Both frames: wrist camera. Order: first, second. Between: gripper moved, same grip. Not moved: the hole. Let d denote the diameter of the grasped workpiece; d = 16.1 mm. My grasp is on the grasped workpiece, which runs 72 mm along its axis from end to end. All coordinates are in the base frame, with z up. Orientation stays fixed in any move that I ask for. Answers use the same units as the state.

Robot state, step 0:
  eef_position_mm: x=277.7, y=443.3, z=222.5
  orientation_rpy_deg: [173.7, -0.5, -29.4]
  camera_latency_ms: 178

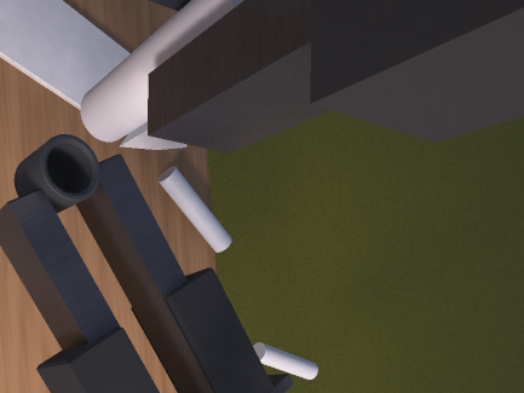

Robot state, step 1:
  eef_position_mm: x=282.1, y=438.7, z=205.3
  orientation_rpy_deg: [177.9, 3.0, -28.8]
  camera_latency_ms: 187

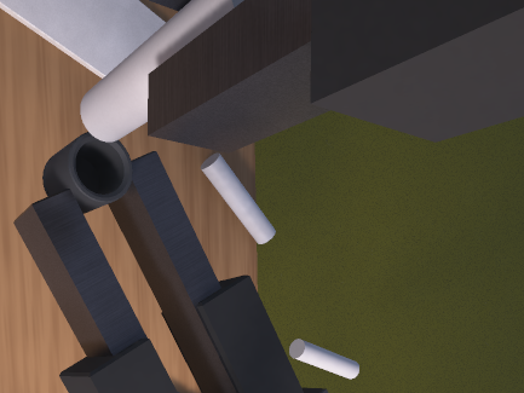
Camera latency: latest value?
187 ms
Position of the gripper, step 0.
x=277.7, y=443.3, z=222.5
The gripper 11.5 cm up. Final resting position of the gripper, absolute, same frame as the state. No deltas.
x=282.1, y=438.7, z=320.3
